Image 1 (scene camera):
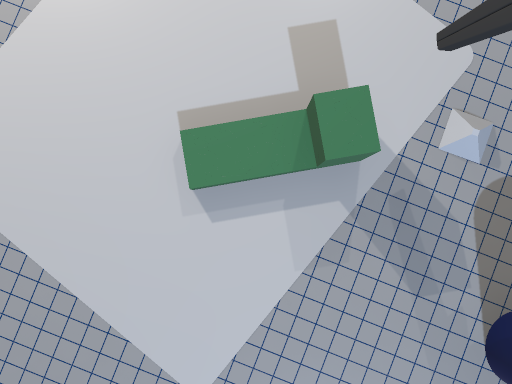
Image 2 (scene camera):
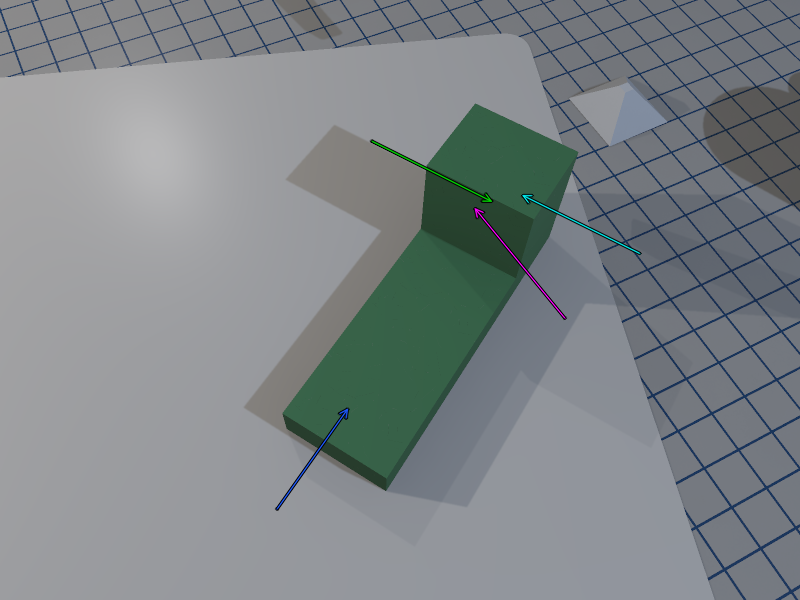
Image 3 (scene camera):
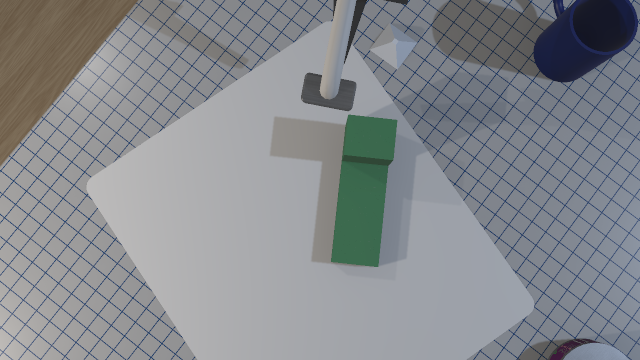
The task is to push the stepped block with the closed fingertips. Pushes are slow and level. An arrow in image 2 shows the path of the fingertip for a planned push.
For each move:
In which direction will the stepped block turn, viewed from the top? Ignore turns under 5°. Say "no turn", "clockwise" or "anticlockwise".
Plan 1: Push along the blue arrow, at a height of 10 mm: no turn
